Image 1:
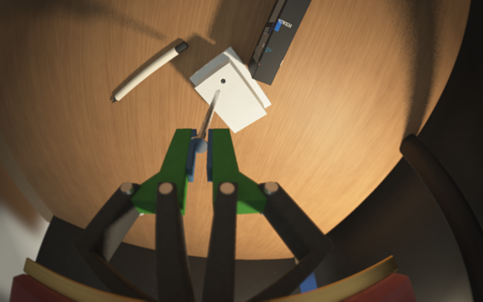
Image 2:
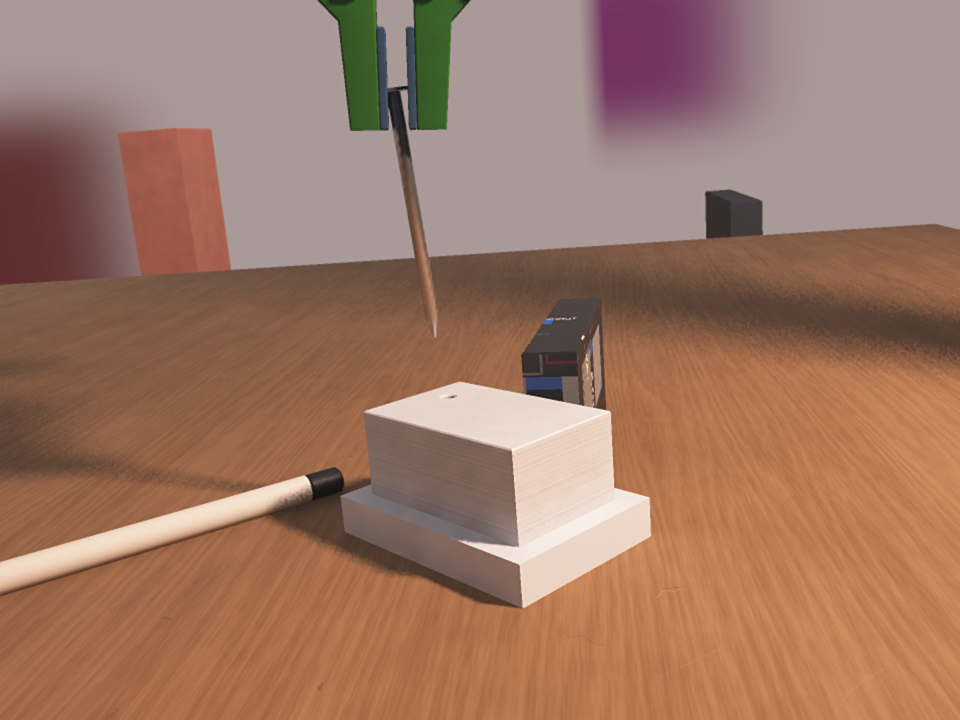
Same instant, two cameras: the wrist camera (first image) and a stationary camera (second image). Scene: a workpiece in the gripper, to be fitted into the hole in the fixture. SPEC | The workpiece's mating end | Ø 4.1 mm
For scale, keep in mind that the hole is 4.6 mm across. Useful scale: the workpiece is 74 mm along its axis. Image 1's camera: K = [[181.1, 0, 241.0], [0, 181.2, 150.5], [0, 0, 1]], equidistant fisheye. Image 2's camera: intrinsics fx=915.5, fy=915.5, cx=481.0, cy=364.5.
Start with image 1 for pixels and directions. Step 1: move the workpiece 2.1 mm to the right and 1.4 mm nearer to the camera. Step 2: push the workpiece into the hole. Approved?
No. Tilt the workpiece's rear end 4 degrees to the right, pivoting on its tip. Then make that move, and slide it straight in.
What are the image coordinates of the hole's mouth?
[222, 81]
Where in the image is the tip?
[219, 89]
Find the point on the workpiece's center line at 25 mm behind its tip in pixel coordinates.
[214, 101]
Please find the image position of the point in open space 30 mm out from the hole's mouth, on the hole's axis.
[221, 93]
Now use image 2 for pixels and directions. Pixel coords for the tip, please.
[435, 337]
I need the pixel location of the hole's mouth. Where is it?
[448, 396]
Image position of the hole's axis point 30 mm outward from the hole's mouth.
[439, 302]
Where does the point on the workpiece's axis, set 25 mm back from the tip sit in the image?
[421, 257]
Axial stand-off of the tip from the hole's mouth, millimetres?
19.4 mm
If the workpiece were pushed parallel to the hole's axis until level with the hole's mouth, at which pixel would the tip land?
[441, 398]
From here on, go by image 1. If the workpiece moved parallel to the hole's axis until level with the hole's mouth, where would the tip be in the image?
[220, 82]
